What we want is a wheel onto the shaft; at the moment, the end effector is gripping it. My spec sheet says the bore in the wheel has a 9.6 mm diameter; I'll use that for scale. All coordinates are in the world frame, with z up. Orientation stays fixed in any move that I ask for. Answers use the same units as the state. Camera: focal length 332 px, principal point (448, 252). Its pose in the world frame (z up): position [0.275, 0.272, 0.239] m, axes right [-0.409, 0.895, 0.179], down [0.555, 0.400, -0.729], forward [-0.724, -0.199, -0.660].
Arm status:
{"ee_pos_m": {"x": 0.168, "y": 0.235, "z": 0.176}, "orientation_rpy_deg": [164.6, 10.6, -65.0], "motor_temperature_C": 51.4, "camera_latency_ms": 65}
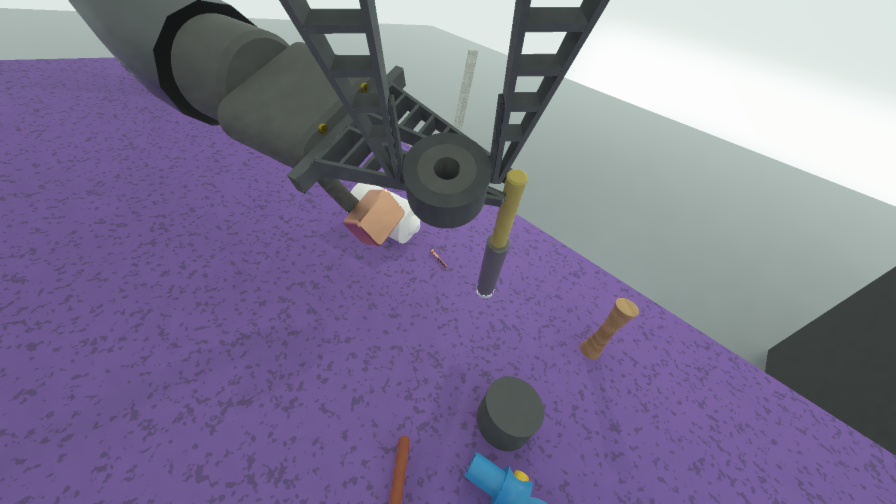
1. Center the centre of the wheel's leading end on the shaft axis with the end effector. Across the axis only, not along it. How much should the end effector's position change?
{"x": -0.023, "y": 0.022, "z": 0.010}
